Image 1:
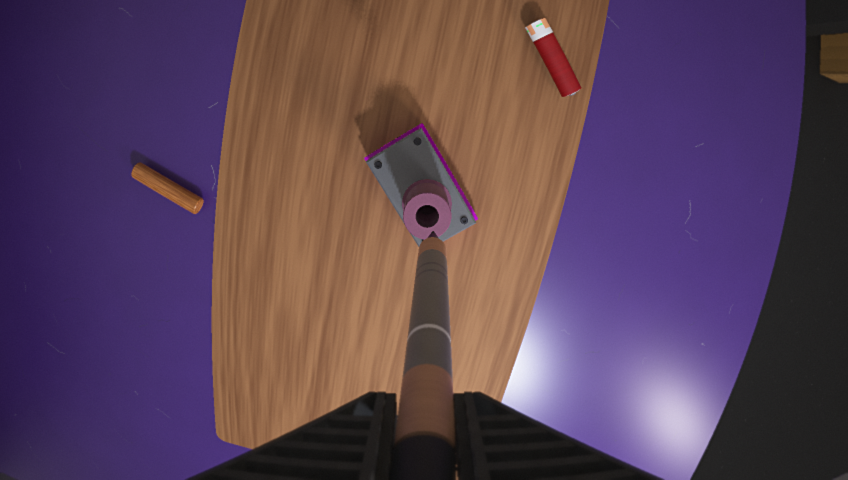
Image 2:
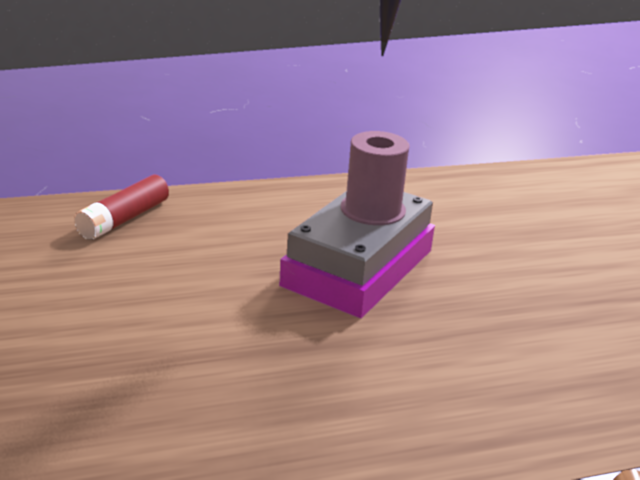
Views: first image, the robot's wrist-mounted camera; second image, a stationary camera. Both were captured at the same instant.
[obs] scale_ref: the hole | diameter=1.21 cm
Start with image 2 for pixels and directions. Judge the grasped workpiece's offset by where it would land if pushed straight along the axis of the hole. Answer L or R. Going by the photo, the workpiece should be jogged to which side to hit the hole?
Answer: R
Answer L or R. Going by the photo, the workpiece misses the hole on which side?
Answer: L
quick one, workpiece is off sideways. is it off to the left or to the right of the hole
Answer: to the left
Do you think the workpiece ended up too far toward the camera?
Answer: No
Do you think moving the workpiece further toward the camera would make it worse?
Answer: No
